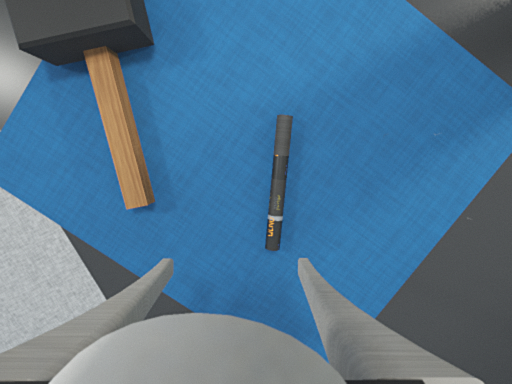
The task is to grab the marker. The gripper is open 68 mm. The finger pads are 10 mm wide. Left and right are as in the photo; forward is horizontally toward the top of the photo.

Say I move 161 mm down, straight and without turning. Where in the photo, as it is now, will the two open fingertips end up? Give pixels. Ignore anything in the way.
[214, 208] and [275, 208]

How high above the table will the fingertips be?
-9 mm

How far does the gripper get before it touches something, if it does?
About 137 mm
